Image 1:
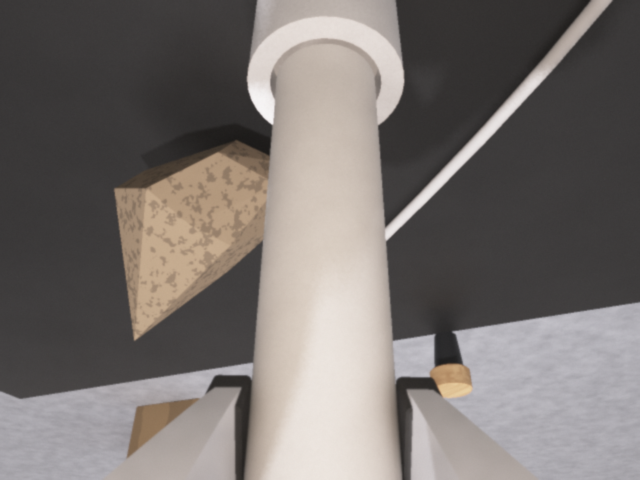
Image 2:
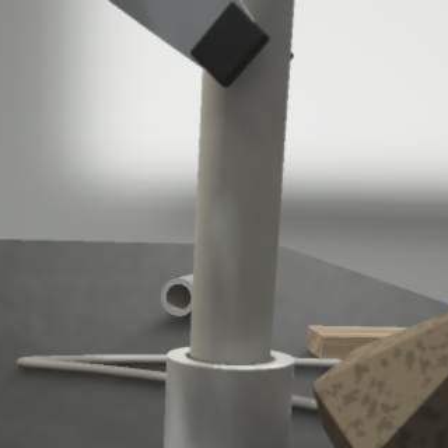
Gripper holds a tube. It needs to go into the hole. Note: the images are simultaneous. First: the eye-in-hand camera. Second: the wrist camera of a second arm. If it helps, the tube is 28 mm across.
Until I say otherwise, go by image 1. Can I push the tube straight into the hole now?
Yes. It's lined up and straight, so slide it straight in.
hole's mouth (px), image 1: [325, 86]
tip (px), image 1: [325, 85]
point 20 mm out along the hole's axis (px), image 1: [325, 136]
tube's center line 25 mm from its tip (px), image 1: [325, 150]
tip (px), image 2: [229, 356]
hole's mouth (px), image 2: [230, 356]
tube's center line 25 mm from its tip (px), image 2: [233, 283]
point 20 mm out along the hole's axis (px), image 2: [233, 299]
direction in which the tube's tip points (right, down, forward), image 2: [-0.02, 0.97, 0.25]
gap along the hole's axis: 0 mm
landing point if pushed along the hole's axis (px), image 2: [229, 356]
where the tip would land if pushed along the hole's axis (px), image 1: [325, 85]
